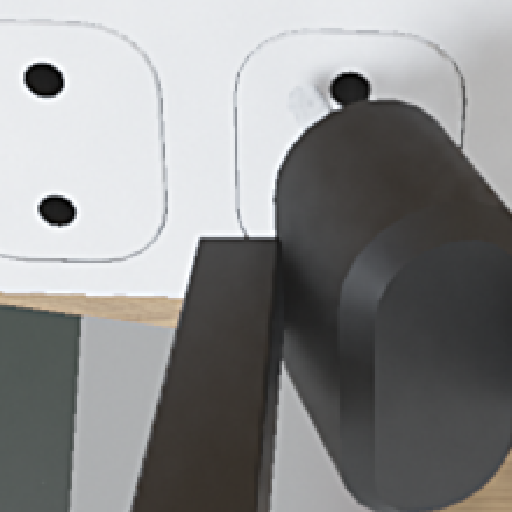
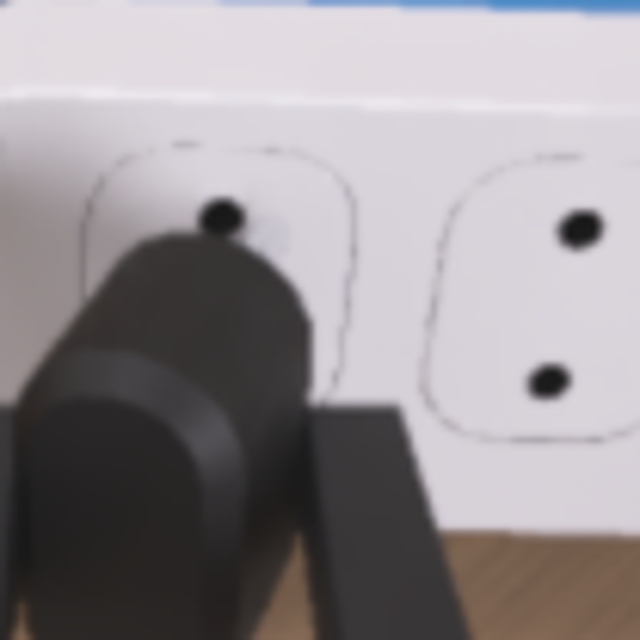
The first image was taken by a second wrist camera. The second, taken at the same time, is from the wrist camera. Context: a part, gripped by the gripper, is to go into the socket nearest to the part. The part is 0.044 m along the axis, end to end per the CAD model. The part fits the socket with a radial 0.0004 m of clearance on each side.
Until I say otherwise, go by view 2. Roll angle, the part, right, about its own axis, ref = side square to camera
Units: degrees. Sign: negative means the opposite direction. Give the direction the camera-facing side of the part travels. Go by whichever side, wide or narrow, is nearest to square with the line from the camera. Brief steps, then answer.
Across its tip, its midline runs from (248, 308) to (287, 315)
Square to the camera, that would run from (250, 301) to (285, 321)
So it's rolled about 23° left
Answer: -23

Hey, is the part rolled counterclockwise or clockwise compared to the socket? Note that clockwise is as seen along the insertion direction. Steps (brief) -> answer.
Across its tip, its midline runs from (248, 308) to (287, 315)
Matched to the socket, that would run from (248, 307) to (287, 316)
So it's rolled about 2° counterclockwise
Answer: counterclockwise

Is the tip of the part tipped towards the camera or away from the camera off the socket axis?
away

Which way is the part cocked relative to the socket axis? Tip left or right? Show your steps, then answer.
Tip at (267, 311)
30 mm back along its center line: (171, 473)
If it were straight, that would be at (289, 486)
The difference has a component of 116.0 px left
At about 11.0 px/mm, that's 116.0 / 11.0 = 10.5 mm
Its back end leans asin(10.5 / 30) = 20° that way, so its tip points right
Answer: right

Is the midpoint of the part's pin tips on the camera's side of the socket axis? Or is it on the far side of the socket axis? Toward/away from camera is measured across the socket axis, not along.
far side
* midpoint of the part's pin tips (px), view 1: (304, 164)
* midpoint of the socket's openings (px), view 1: (348, 156)
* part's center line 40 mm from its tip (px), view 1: (429, 359)
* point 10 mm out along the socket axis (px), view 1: (347, 200)
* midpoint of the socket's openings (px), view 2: (215, 297)
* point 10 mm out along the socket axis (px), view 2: (219, 349)
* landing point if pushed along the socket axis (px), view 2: (266, 299)
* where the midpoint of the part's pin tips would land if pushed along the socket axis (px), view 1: (305, 154)

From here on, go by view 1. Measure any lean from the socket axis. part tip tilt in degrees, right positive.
-21

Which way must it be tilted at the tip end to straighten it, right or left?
right
